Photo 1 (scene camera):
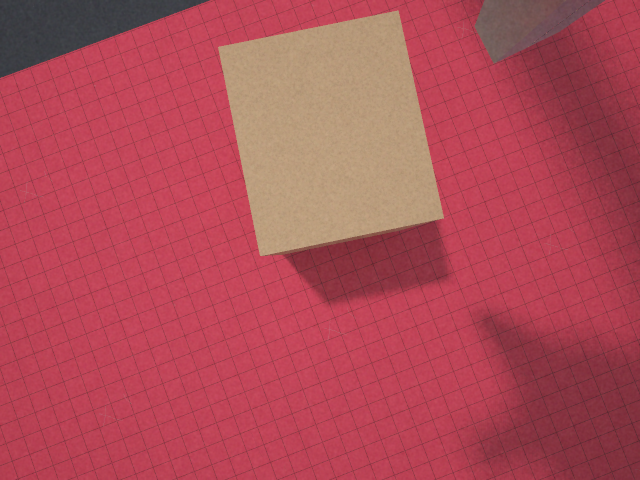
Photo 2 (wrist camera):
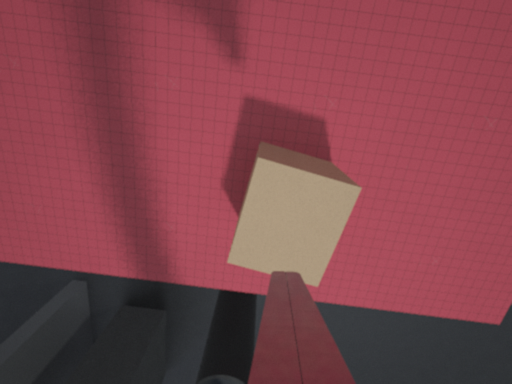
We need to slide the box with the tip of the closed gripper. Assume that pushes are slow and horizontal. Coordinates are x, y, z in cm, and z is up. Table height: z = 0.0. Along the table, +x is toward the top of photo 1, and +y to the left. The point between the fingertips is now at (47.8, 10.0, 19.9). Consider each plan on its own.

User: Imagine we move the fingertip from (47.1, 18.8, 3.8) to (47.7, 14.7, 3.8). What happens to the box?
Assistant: It slides, and turns counterclockwise by about 15° (seen from above).

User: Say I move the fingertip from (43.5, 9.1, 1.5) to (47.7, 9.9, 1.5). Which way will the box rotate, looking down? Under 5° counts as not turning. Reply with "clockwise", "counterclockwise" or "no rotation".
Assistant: counterclockwise

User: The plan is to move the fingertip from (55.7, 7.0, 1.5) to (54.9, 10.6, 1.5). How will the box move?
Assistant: It slides, and turns counterclockwise by about 20° (seen from above).

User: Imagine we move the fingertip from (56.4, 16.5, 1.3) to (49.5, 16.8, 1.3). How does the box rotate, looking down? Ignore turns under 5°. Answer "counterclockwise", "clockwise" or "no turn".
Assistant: counterclockwise

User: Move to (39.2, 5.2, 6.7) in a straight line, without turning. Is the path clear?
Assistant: Yes.

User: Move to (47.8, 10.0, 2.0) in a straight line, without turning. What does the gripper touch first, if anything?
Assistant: The box
